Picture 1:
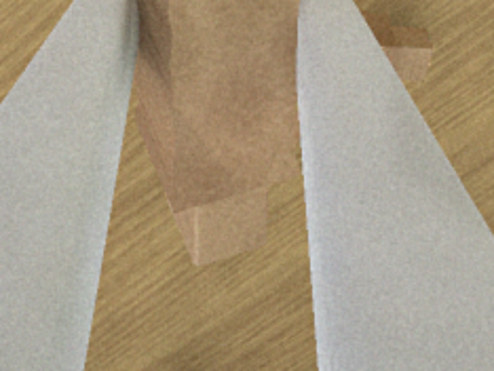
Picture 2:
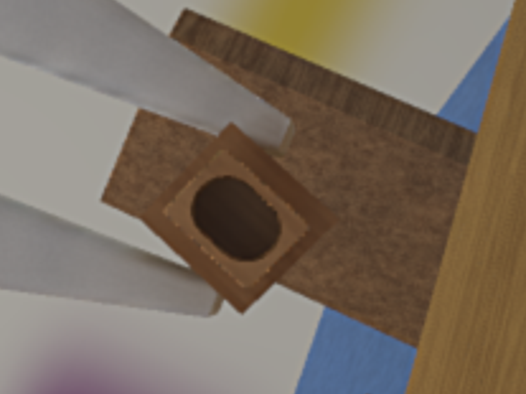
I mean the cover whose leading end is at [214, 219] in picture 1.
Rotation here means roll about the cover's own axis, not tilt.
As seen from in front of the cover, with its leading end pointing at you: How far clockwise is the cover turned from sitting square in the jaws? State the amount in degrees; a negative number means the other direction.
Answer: 22

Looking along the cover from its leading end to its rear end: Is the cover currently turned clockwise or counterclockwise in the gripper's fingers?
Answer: clockwise

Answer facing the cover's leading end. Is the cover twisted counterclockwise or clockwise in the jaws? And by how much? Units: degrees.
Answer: 22° clockwise

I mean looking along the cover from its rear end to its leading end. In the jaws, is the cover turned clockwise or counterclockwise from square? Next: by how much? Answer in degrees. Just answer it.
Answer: 22° counterclockwise
